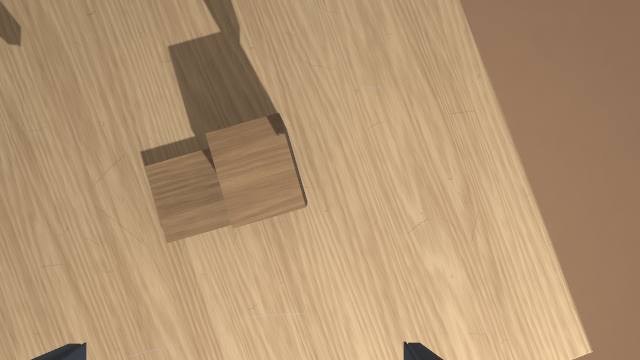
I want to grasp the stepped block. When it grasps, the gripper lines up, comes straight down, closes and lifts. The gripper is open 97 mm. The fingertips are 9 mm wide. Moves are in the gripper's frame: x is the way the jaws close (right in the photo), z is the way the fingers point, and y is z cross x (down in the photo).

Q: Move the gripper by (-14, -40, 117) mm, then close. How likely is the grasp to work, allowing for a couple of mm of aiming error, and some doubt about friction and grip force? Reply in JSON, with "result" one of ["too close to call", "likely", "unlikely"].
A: {"result": "likely"}

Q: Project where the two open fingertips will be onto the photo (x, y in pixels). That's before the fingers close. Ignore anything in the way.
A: (173, 205) and (337, 205)
